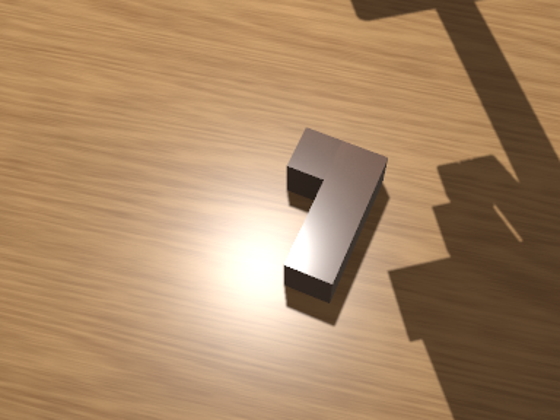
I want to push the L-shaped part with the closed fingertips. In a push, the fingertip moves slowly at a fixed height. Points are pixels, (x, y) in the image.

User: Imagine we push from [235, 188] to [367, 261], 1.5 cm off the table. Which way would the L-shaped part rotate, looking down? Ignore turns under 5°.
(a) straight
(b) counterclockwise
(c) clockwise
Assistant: b

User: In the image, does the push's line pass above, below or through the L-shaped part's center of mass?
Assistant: Below it

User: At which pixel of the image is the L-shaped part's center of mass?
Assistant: [331, 209]

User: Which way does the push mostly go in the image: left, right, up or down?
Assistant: right
